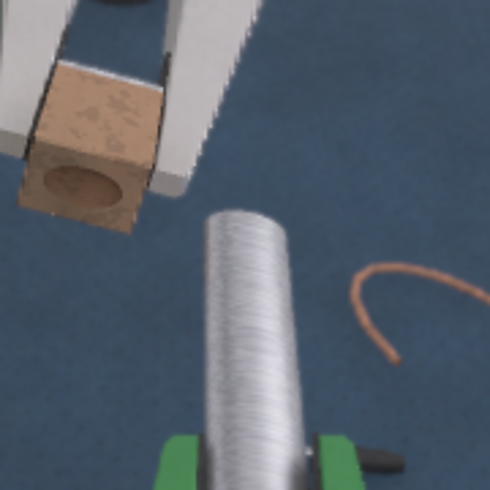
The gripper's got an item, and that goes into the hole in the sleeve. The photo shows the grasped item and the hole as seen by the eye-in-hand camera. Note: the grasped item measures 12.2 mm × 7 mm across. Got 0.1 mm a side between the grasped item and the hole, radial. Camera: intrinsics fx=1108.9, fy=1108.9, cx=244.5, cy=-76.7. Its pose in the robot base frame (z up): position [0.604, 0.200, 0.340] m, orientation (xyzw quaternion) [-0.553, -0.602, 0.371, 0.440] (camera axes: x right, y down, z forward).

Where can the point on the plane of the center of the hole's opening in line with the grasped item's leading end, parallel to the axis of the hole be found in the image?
(246, 188)
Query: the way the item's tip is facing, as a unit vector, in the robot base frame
[-1.00, -0.04, 0.09]
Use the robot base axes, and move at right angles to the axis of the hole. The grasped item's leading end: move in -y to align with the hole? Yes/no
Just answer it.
yes
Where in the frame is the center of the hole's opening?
(83, 187)
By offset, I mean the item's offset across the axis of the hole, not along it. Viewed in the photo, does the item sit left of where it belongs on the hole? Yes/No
No
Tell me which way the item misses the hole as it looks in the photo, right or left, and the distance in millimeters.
Right, 24.8 millimeters
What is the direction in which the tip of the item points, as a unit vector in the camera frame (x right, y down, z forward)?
[-0.03, -0.42, 0.91]
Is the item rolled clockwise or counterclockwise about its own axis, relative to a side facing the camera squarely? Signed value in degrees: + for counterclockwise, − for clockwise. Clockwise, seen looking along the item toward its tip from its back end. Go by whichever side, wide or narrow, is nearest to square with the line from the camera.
-21
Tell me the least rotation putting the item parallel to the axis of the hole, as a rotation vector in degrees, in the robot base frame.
[0, -3, -2]
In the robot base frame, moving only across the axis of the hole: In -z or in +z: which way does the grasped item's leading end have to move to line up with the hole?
-z
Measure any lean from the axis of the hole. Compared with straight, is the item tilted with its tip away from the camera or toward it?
It's tilted with its tip toward the camera.
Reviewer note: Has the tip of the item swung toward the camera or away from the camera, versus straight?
The tip has swung 3° toward the camera.
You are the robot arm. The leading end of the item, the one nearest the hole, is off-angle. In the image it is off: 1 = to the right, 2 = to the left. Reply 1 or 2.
2
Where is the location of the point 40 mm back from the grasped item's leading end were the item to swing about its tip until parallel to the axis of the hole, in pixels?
(244, 459)
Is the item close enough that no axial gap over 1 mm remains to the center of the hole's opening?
no
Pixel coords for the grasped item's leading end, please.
(245, 231)
